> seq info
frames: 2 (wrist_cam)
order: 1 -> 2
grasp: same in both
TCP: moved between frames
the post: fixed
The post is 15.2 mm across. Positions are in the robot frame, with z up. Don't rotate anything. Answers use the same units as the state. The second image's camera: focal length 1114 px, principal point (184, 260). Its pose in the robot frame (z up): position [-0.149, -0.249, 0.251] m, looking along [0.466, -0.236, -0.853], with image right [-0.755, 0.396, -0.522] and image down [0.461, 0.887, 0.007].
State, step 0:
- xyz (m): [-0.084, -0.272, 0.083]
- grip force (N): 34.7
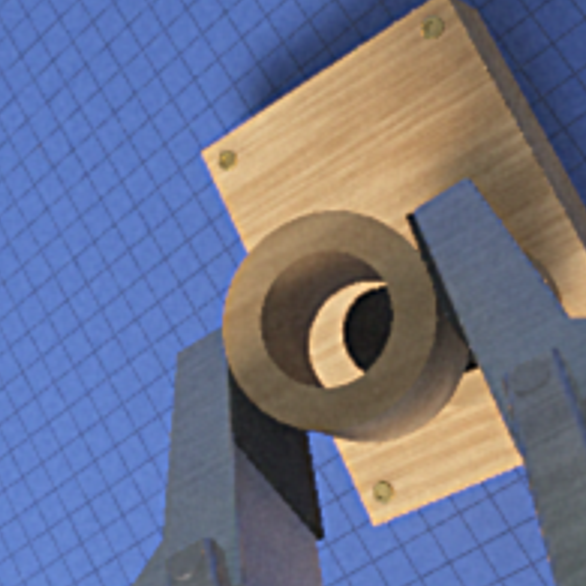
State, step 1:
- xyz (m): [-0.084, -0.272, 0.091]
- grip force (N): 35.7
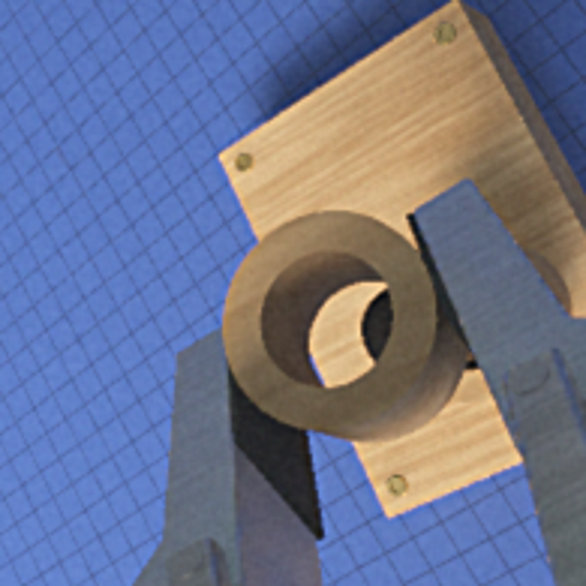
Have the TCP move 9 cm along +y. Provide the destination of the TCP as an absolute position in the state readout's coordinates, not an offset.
[-0.084, -0.182, 0.091]

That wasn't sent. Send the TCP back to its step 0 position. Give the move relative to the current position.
[0.000, 0.000, -0.008]
